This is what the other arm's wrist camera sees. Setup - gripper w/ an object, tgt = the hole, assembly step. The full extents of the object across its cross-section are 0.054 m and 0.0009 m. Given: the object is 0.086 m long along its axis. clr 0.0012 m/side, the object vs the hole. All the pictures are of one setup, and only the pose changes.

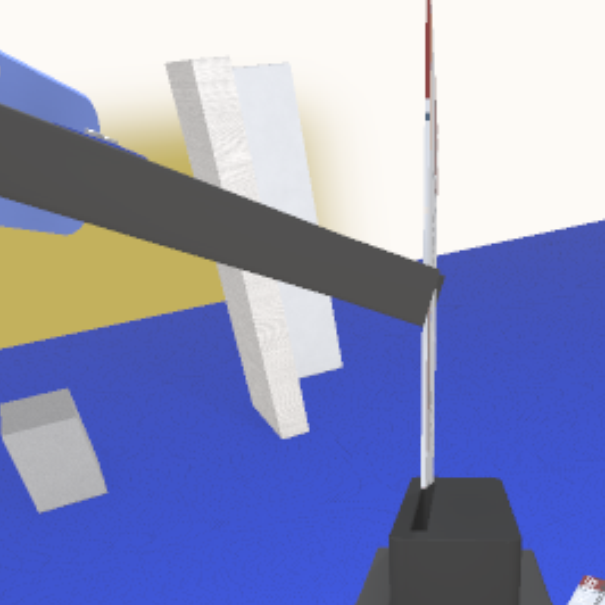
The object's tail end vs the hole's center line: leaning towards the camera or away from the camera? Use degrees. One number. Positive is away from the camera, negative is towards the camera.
9
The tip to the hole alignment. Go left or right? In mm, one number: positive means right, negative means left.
-0.7
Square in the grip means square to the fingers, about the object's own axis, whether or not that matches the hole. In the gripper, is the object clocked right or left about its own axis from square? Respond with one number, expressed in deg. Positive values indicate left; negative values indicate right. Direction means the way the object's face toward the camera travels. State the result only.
0
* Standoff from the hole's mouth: 5.5 mm

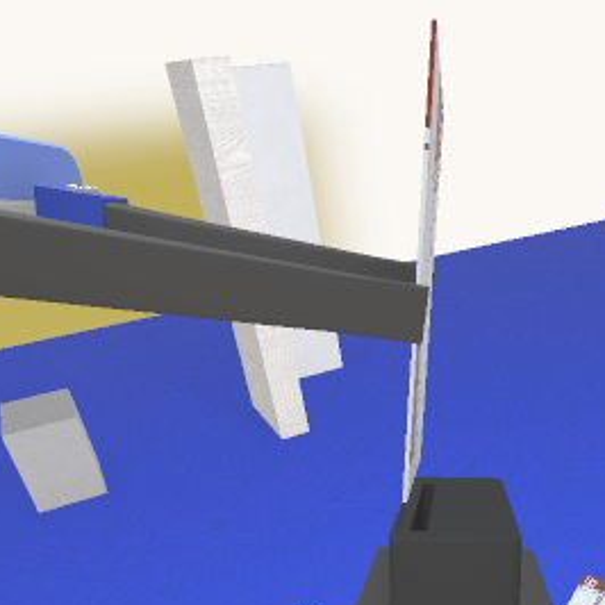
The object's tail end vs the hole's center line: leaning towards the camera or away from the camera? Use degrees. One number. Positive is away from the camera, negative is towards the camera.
-2
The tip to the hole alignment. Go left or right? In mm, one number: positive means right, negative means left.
3.0
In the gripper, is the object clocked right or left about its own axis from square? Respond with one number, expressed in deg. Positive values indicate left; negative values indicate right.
1
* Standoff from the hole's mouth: 5.1 mm

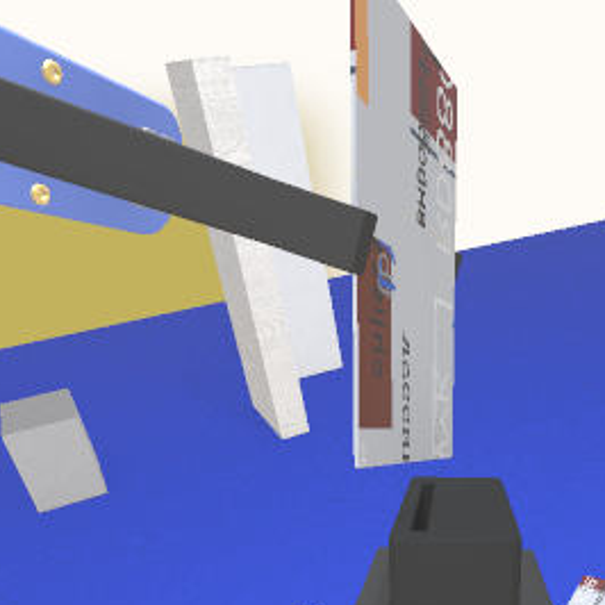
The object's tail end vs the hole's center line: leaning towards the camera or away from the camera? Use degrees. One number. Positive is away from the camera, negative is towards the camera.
5
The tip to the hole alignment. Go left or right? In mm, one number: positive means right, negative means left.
3.1
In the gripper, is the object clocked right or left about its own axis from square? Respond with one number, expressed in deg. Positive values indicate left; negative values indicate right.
4
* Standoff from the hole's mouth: 11.3 mm

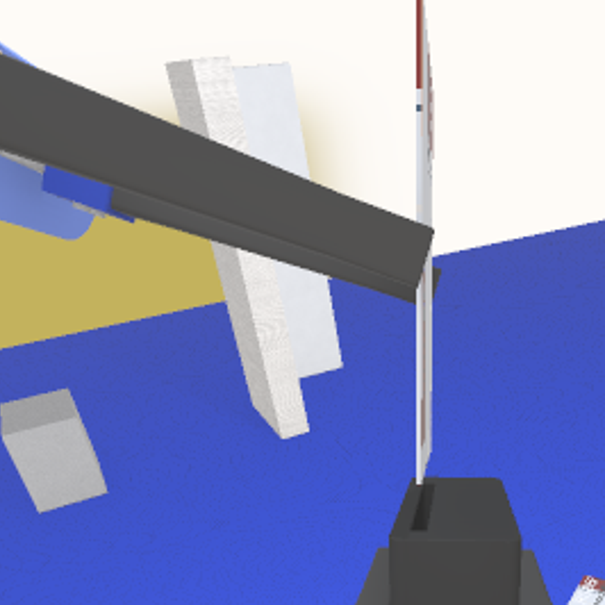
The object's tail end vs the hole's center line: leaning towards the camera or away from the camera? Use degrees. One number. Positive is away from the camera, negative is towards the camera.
0
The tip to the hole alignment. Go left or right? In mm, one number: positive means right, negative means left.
0.0
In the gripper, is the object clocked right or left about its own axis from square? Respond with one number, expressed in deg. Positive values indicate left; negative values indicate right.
0
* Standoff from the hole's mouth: 9.1 mm

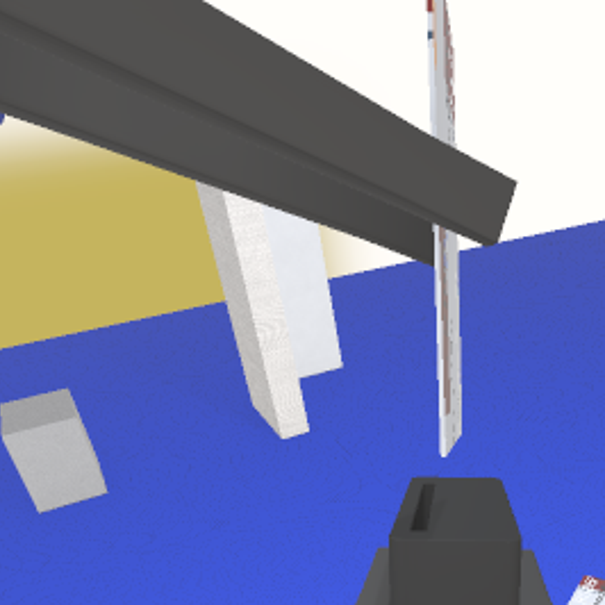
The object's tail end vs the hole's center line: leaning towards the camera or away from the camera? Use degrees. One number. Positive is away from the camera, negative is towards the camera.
2
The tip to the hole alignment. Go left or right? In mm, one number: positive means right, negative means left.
-6.3
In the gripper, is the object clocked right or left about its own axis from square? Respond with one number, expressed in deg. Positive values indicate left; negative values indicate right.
20
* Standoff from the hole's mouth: 15.6 mm

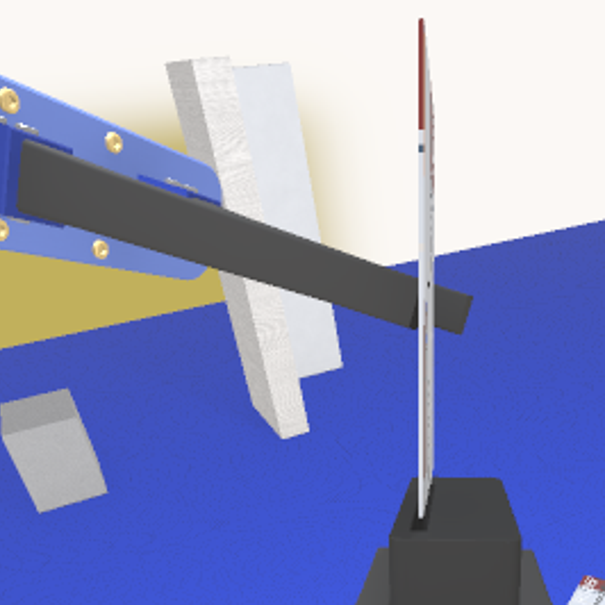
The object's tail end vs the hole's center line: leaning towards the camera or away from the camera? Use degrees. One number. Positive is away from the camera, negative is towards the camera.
0
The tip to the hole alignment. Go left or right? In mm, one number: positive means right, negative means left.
-0.4
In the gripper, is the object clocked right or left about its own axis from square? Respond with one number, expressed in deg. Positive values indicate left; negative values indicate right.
-15
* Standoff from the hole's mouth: 2.6 mm

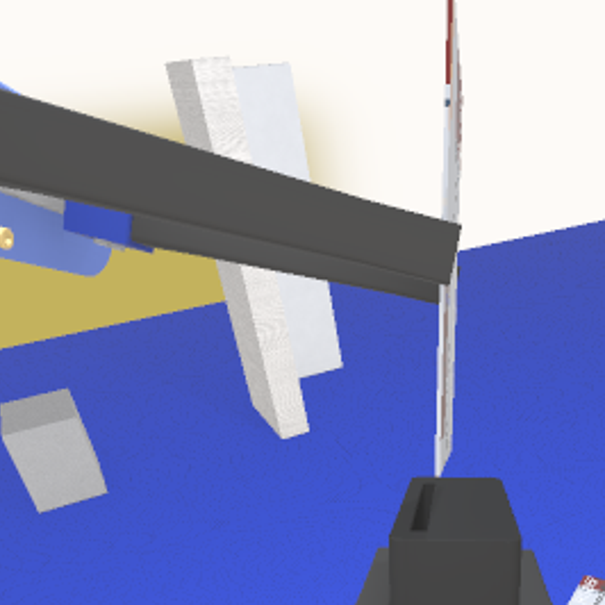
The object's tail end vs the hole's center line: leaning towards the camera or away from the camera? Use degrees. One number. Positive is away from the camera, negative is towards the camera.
2
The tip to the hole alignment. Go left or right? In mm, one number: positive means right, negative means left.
-4.6
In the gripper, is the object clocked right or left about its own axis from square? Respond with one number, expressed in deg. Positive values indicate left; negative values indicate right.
2
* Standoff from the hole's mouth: 9.8 mm

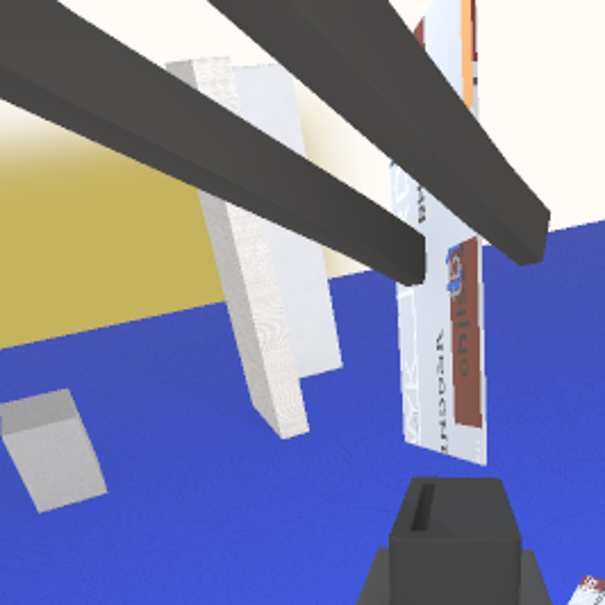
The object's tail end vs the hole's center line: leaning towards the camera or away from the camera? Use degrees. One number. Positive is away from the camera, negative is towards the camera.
1
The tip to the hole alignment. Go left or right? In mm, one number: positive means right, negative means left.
-3.4
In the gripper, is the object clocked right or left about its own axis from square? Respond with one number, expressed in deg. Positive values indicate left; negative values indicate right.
29
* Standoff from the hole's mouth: 12.5 mm
